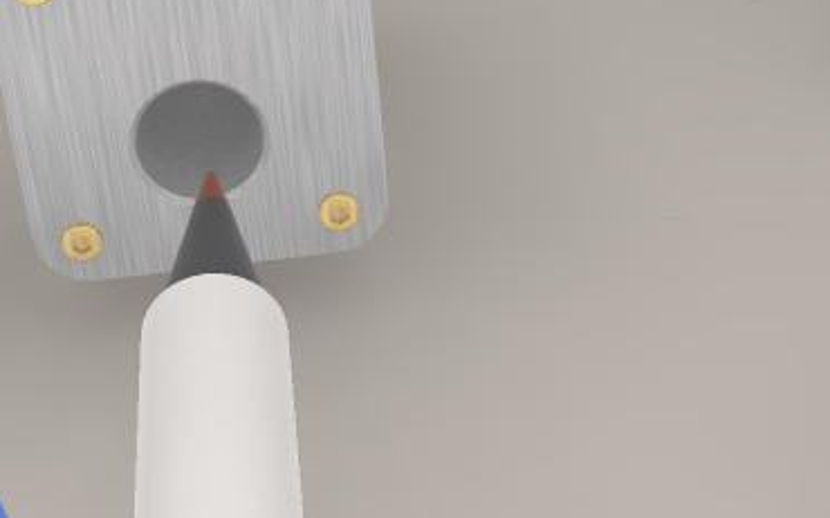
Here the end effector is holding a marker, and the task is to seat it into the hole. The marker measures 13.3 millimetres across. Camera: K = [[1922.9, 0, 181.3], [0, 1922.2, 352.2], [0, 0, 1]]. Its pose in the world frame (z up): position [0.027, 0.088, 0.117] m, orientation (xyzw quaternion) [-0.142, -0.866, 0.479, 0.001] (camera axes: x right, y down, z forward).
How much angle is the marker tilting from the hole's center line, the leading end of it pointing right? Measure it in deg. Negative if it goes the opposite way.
0.0

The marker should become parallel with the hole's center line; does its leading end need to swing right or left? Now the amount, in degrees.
0.0°

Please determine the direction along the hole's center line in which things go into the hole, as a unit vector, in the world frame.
[-0.25, -0.97, 0.00]

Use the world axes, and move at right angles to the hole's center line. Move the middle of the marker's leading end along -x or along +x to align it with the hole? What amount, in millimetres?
1 mm +x

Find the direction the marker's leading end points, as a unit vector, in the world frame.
[-0.25, -0.97, 0.00]

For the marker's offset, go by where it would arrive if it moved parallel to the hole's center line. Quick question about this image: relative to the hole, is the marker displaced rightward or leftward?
It's displaced rightward.

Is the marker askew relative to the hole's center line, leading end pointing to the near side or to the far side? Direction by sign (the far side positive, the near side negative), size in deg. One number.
0.0
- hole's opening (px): x=199, y=144
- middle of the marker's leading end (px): x=211, y=177
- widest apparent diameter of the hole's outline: 129 px
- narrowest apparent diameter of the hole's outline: 115 px
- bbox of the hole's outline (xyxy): [135, 85, 263, 201]
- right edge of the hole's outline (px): x=263, y=143
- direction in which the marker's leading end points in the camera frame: [0.00, -0.55, 0.84]
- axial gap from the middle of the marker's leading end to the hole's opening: 7 mm
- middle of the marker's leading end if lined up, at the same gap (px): x=199, y=176
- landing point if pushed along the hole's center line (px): x=210, y=145
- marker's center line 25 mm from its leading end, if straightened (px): x=213, y=303
